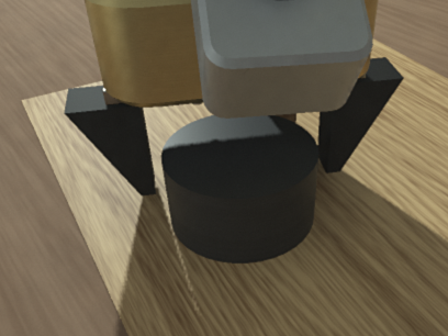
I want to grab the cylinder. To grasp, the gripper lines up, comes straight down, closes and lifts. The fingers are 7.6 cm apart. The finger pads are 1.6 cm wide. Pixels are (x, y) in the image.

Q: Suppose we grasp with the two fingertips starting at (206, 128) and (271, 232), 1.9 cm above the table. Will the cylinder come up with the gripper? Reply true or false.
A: true
